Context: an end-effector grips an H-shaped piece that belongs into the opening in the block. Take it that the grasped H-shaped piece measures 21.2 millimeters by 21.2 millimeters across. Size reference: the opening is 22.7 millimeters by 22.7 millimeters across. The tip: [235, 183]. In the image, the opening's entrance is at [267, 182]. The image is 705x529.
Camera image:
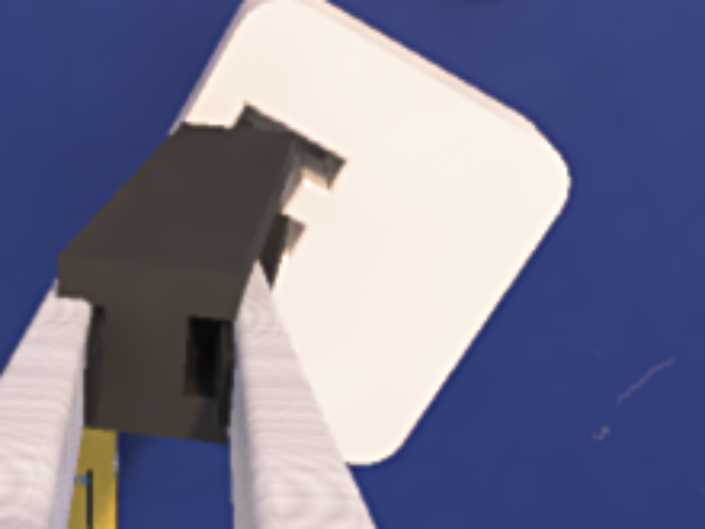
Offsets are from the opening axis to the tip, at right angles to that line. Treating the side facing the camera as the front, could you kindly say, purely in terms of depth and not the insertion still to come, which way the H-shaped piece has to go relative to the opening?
Toward the back
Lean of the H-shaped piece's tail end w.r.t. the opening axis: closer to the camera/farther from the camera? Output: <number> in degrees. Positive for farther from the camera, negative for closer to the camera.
-4
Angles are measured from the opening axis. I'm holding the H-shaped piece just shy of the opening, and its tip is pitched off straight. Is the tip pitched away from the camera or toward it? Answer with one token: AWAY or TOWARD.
AWAY
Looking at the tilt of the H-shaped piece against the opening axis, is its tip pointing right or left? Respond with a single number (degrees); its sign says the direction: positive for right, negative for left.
+6
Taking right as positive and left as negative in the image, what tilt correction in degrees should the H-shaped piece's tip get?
-6°
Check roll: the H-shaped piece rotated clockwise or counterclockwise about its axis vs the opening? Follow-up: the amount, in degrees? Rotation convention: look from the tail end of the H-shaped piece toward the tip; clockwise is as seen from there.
26 degrees counterclockwise
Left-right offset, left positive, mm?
6.1 mm
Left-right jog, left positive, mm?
-6.1 mm
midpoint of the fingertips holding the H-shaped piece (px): [164, 281]
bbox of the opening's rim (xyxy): [194, 108, 340, 254]
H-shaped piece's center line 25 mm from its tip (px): [217, 215]
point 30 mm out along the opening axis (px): [268, 230]
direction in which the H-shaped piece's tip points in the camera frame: [0.10, -0.27, 0.96]
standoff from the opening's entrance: 11.4 mm
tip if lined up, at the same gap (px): [267, 199]
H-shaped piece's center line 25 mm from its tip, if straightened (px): [233, 224]
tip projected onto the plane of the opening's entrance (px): [235, 167]
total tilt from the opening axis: 7 degrees
